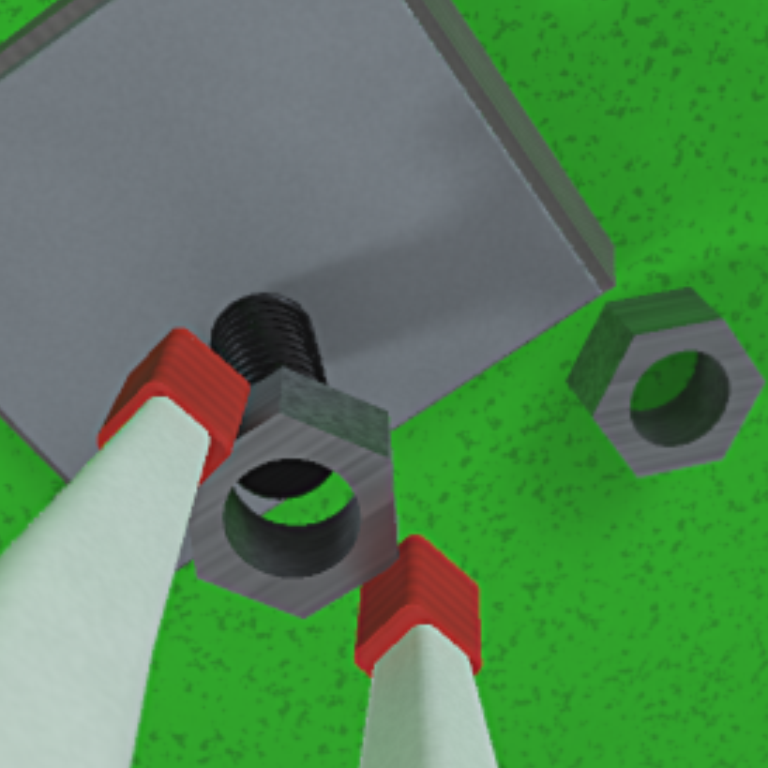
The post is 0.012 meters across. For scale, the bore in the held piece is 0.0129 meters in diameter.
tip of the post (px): (283, 453)
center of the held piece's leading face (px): (295, 468)
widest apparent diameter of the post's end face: 115 px
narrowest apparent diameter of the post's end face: 96 px
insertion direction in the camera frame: [-0.18, -0.53, 0.83]
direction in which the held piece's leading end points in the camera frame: [-0.05, -0.46, 0.88]
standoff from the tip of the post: 3.8 mm
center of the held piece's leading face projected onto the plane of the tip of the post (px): (291, 448)
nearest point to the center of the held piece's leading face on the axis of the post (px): (287, 473)
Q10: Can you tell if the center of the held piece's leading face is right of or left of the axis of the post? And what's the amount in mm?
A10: right, 0.8 mm
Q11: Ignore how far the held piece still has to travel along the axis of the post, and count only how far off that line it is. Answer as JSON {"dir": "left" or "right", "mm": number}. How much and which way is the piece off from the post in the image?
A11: {"dir": "right", "mm": 0.8}
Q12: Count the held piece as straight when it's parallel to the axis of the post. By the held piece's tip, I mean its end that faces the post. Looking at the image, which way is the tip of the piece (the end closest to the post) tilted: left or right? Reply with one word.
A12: right
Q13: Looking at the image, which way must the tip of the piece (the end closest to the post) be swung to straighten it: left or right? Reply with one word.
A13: left
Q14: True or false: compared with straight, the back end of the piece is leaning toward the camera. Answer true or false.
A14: true
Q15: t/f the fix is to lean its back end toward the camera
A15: false
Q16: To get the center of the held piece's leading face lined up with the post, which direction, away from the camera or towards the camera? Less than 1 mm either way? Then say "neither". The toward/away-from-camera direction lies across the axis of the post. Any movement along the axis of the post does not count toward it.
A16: neither
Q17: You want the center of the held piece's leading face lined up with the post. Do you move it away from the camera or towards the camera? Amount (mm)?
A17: away, 0.5 mm
